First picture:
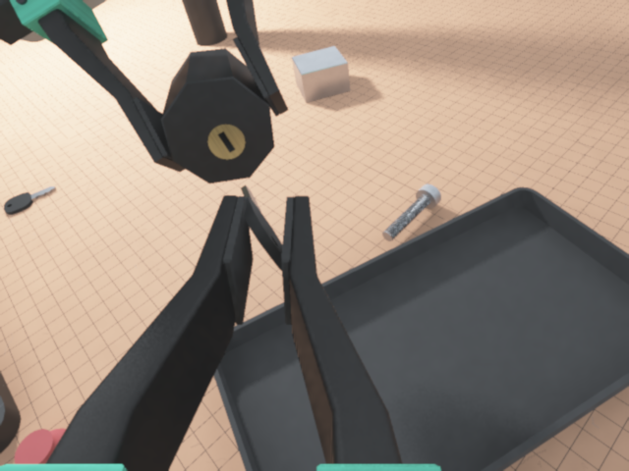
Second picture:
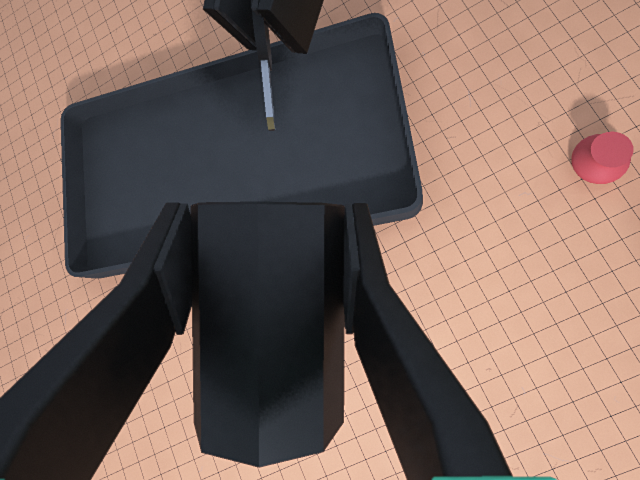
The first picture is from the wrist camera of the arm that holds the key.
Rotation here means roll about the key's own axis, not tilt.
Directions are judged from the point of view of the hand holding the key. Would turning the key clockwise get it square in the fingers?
yes
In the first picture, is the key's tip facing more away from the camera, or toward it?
away
